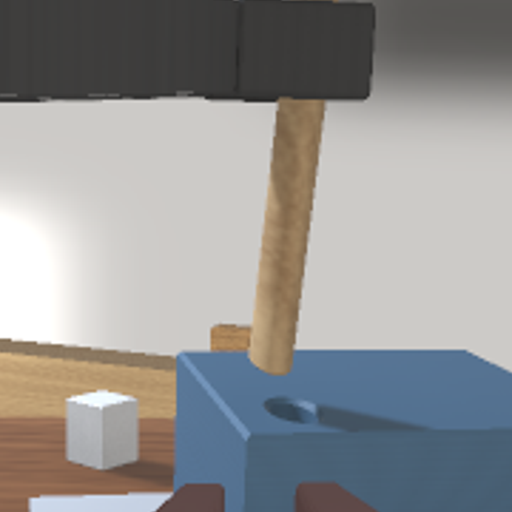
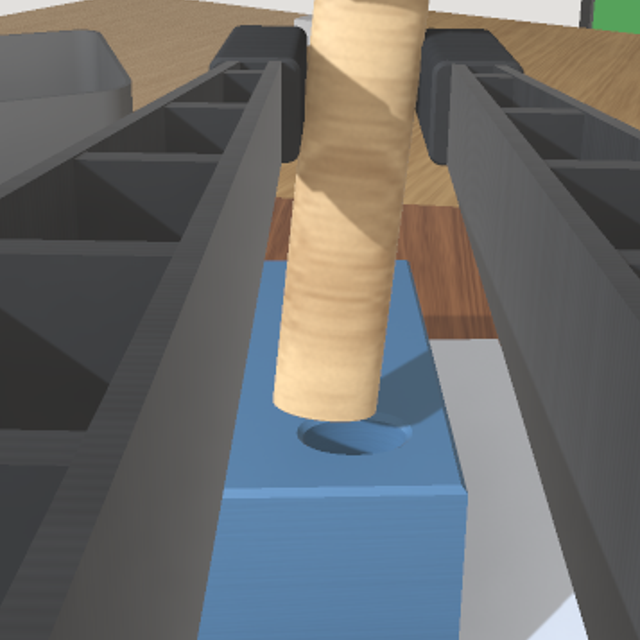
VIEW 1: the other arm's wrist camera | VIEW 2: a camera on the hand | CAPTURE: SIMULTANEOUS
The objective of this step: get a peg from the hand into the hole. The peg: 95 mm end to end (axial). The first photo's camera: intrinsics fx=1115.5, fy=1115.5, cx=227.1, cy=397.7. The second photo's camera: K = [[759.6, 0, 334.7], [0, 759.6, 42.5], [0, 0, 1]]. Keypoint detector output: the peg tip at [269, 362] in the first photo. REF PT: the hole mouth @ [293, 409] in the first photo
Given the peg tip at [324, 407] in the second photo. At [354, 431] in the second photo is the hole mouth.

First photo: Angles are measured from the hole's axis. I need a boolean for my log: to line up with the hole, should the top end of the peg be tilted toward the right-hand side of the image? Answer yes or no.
no
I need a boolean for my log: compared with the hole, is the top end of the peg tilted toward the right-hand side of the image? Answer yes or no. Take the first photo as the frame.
yes
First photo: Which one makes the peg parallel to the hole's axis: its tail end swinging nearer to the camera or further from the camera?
further
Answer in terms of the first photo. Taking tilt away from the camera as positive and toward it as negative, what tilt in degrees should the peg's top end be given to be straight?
+5°
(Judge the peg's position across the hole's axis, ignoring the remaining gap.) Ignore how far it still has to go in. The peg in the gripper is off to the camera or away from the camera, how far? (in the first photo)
Away from the camera, 3.9 mm.
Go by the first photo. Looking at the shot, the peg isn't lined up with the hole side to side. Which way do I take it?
Right
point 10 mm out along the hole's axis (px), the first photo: [296, 351]
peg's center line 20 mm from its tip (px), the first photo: [283, 247]
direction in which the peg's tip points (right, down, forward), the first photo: [-0.10, 0.94, 0.31]
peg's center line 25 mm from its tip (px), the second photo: [342, 252]
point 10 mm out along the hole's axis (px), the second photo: [356, 376]
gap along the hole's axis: 7.1 mm
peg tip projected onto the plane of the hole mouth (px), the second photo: [323, 447]
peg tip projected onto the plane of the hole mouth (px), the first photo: [268, 403]
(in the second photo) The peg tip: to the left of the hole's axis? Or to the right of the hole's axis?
left
